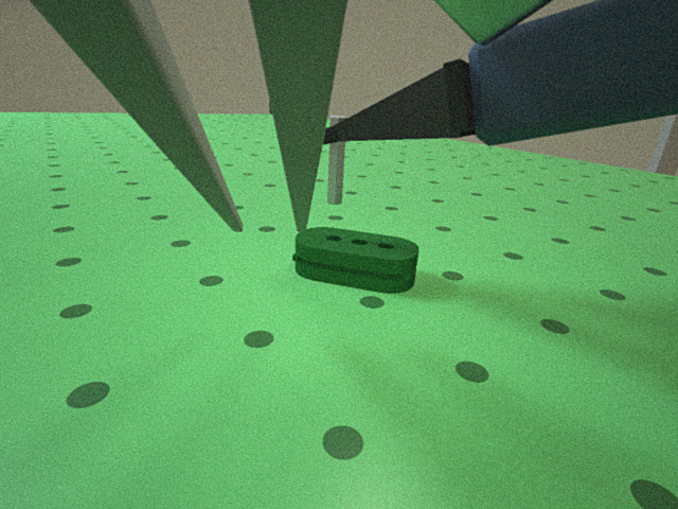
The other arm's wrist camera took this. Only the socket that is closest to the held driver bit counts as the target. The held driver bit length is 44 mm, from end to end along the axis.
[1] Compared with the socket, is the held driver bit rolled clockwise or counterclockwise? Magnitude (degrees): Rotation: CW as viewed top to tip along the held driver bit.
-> Hard to tell from this view: probably between 31° clockwise and 2° clockwise. I'd look again from closer, or from another side.
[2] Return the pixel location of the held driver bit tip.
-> (334, 202)
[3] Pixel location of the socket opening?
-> (334, 237)
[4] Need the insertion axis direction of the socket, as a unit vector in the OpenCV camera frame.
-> [-0.05, 0.92, 0.39]
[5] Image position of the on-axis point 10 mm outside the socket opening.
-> (335, 220)
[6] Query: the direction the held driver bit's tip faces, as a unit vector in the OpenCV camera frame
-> [-0.05, 0.92, 0.39]
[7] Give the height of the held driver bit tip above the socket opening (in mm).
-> 20 mm
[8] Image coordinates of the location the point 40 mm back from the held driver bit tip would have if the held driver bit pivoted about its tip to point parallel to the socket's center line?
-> (338, 125)
